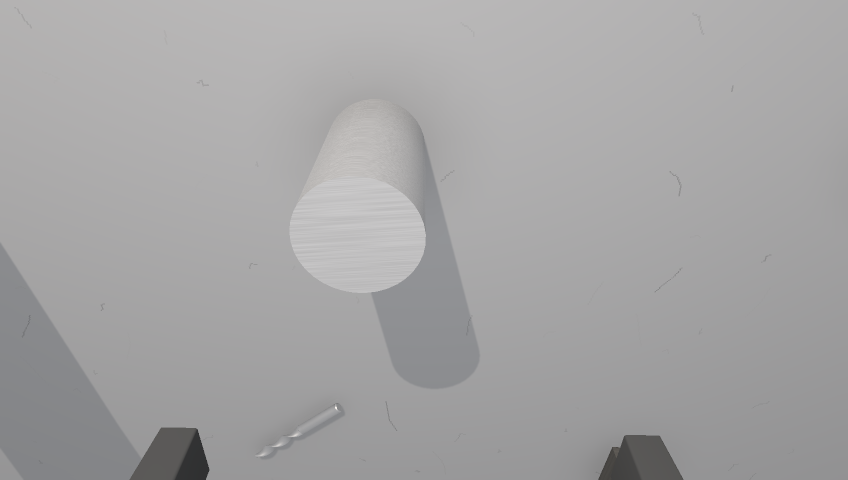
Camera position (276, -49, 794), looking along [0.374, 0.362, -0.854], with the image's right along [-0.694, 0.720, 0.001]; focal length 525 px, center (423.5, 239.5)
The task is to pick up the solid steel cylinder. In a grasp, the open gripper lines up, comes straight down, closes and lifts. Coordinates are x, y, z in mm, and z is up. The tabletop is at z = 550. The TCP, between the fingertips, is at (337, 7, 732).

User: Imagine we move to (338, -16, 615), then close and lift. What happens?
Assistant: It slips out as the fingers close.

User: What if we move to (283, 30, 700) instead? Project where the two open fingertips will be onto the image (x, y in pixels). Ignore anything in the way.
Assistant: (489, 249) and (838, 256)
